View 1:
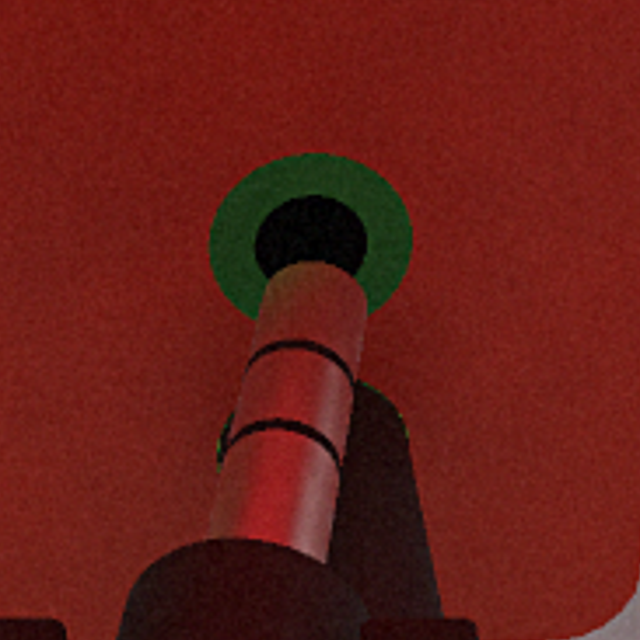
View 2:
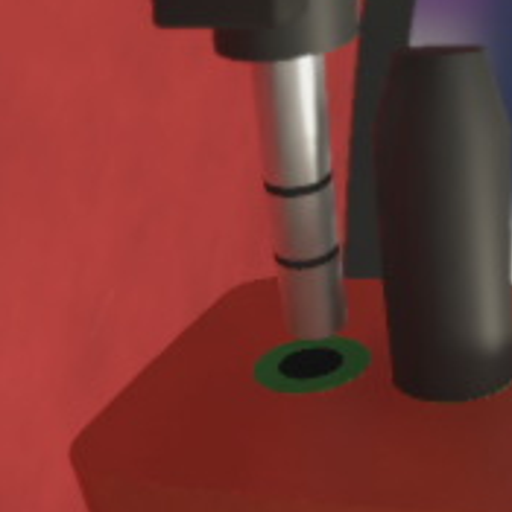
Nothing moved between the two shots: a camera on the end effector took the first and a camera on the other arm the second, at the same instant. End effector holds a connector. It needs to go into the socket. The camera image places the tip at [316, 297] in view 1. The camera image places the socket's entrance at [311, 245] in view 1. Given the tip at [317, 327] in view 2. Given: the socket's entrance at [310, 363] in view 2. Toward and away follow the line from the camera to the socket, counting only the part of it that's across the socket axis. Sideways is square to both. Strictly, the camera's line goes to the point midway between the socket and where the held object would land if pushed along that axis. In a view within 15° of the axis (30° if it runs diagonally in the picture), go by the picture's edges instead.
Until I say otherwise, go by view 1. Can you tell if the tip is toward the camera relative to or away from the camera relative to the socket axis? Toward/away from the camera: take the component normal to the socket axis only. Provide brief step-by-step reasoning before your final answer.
View 1: tip at [316, 297], socket at [311, 245]
View 2: tip at [317, 327], socket at [310, 363]
Let g be the gap along the axis, d the offset away from view 1's camera, and s the offset to the right in view 1
s ≈ -0.2 mm
In view 1 it looks 3.2 mm out along the axis: 0.48 g + 0.88 d = 3.2
In view 2 it looks 3.4 mm out along the axis: 0.9 g - 0.14 d + 0.42 s = 3.4
Solving: g = 4.1 mm, d = 1.4 mm
So: away
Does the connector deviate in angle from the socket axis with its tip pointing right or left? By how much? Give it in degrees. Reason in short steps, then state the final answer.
Tip at [316, 297]
20 mm back along its center line: [274, 505]
If it were straight, that would be at [346, 484]
The difference has a component of 74.8 px left
At about 19.01 px/mm, that's 74.8 / 19.01 = 3.9 mm
Its tail end leans asin(3.9 / 20) = 11° that way, so its tip points right
So: right, 11°
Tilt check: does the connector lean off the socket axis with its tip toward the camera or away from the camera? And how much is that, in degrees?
toward, 3°
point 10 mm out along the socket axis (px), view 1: [324, 326]
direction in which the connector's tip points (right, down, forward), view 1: [0.10, -0.59, 0.80]
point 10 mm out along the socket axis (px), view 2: [297, 272]
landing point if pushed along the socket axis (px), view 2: [323, 363]
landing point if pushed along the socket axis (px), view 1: [311, 265]
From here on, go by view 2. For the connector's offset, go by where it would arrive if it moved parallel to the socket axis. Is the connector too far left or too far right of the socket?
right
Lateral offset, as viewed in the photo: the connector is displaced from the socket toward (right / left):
Right
